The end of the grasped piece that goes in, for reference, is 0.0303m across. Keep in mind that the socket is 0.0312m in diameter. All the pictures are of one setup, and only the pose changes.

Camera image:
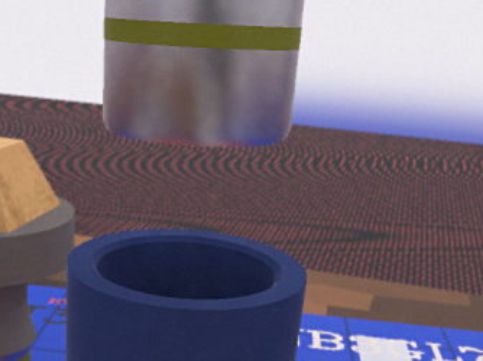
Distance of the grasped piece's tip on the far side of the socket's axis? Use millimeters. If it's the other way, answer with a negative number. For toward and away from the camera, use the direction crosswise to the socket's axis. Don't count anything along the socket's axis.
0.3
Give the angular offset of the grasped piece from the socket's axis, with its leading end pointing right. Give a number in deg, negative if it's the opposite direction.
1
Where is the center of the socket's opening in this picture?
(186, 263)
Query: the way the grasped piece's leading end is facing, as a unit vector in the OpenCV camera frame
[-0.05, 0.92, 0.39]

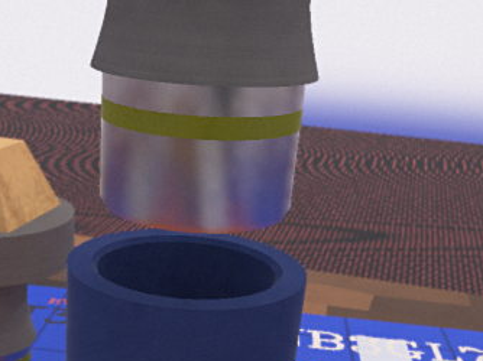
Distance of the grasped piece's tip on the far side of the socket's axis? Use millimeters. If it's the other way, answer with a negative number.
-6.2
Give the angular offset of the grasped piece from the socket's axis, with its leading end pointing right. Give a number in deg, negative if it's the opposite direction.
0
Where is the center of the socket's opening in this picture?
(186, 263)
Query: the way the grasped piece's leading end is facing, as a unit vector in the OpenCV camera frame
[-0.05, 0.90, 0.43]

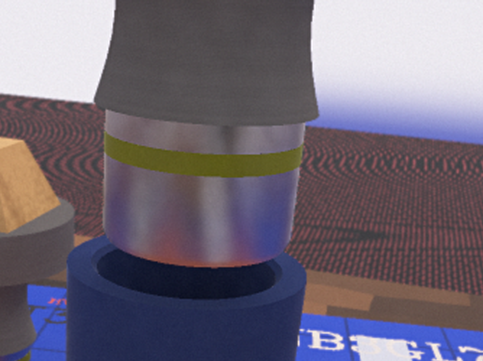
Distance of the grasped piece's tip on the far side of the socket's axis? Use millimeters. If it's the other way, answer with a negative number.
-6.9
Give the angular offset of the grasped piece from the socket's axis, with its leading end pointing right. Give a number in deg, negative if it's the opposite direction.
0
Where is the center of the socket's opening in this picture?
(186, 263)
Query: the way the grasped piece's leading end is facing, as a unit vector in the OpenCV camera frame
[-0.06, 0.90, 0.42]

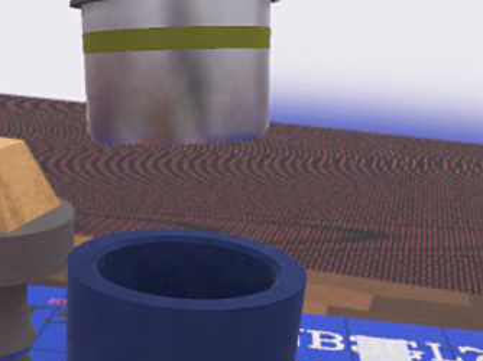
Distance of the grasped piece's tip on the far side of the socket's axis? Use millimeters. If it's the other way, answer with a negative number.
5.2
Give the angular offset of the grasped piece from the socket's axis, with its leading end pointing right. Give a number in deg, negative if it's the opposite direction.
5
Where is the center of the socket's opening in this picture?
(186, 263)
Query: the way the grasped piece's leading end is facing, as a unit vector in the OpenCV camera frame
[0.03, 0.95, 0.33]

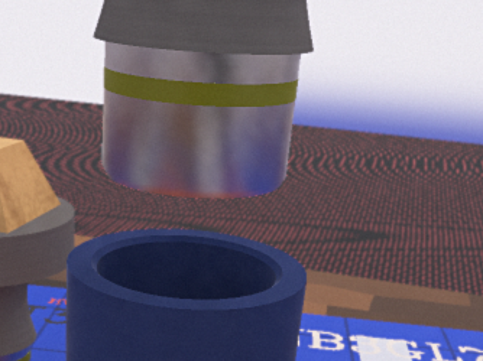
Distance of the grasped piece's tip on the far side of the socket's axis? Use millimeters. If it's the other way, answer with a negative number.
0.0
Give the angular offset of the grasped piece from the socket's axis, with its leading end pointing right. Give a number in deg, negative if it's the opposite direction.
0
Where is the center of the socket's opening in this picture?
(186, 263)
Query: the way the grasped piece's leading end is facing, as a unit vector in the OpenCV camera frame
[-0.06, 0.90, 0.42]

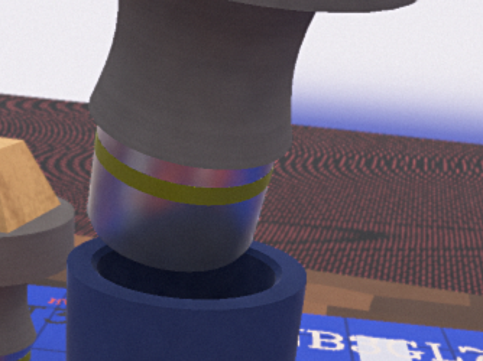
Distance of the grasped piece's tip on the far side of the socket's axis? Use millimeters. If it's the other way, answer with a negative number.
8.7
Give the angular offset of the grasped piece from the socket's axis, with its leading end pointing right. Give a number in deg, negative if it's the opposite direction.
-7
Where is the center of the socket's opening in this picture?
(186, 263)
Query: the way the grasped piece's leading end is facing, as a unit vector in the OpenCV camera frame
[-0.16, 0.75, 0.64]
